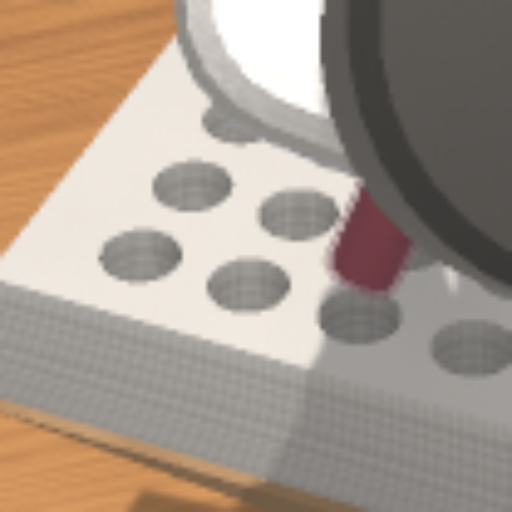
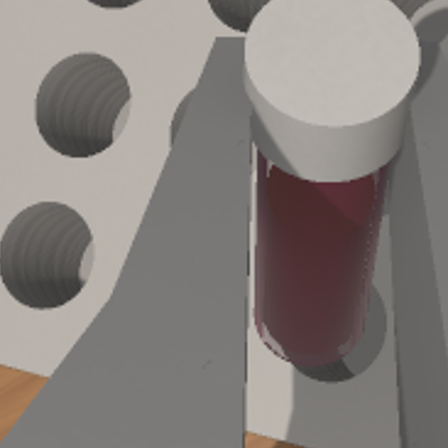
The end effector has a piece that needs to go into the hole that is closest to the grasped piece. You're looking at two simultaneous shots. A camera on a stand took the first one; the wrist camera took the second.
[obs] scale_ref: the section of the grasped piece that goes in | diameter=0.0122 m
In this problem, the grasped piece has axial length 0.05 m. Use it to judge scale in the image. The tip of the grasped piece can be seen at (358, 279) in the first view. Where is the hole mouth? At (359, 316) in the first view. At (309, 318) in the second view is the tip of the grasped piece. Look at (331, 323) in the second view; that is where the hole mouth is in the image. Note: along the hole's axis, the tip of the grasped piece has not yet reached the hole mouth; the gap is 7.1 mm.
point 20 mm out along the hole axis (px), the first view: (358, 215)
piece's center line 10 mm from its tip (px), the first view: (383, 222)
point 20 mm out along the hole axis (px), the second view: (270, 311)
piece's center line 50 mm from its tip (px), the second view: (331, 55)
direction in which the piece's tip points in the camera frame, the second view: [-0.02, 0.54, 0.84]
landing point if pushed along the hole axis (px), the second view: (330, 322)
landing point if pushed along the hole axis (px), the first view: (358, 315)
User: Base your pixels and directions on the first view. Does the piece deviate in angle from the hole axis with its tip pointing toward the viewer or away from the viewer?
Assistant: toward
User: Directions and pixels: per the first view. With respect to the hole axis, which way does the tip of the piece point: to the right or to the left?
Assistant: left
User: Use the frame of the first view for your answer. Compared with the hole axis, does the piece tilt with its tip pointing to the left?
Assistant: yes
